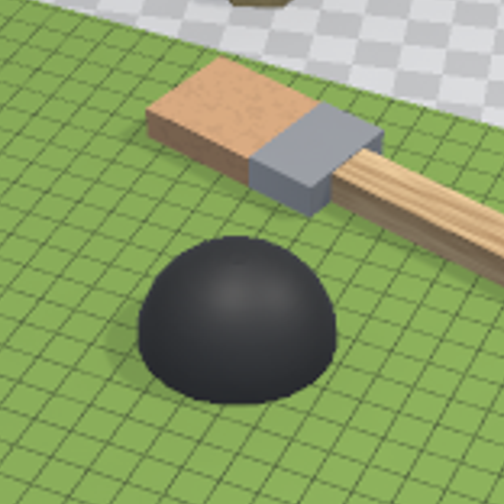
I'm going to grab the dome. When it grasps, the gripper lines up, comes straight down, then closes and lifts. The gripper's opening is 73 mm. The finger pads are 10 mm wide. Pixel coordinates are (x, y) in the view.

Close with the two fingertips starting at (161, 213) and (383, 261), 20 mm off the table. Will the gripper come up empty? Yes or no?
Yes
